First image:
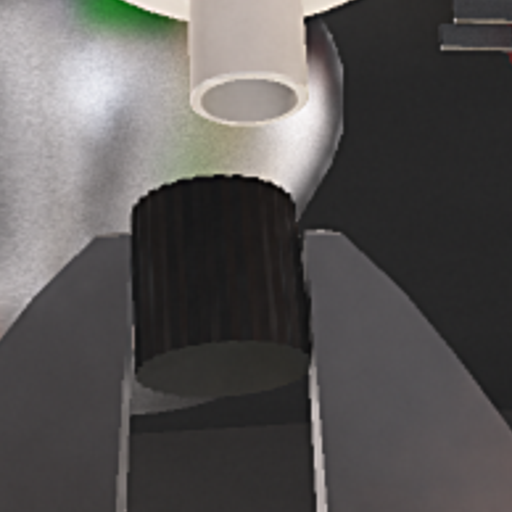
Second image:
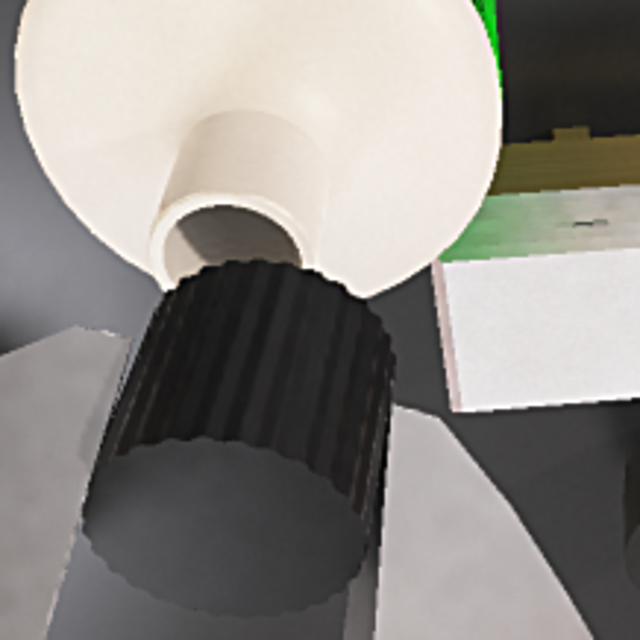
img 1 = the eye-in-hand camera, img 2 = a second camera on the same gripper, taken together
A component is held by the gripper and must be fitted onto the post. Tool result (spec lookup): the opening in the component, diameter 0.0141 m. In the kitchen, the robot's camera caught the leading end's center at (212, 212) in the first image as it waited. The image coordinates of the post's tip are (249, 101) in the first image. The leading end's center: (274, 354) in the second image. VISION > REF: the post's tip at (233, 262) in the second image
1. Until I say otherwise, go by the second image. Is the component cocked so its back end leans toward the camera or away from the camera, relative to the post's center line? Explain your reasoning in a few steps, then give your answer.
Leading end at (274, 354)
10 mm back along its center line: (248, 450)
If it were straight, that would be at (258, 444)
The difference has a component of 7.9 px away from the camera
At about 10.59 px/mm, that's 7.9 / 10.59 = 0.7 mm
Its back end leans asin(0.7 / 10) = 4° that way, so its leading end points toward the camera
Answer: away
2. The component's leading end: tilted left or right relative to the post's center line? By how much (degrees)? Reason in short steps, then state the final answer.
Leading end at (274, 354)
10 mm back along its center line: (248, 450)
If it were straight, that would be at (258, 444)
The difference has a component of 8.7 px left
At about 15.14 px/mm, that's 8.7 / 15.14 = 0.6 mm
Its back end leans asin(0.6 / 10) = 3° that way, so its leading end points right
Answer: right, 3°
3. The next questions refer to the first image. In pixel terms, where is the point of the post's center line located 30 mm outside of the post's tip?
(258, 370)
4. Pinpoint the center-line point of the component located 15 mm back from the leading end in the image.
(222, 346)
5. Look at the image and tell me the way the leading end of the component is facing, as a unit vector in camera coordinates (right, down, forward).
[-0.07, -0.83, 0.56]
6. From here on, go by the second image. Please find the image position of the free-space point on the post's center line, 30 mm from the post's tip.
(168, 529)
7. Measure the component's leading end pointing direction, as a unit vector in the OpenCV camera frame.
[-0.02, -0.68, 0.73]
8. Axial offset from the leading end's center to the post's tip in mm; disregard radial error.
12.5 mm
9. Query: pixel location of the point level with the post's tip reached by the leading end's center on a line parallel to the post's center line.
(291, 260)
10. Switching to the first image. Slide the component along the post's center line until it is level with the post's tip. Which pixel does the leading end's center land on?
(211, 109)
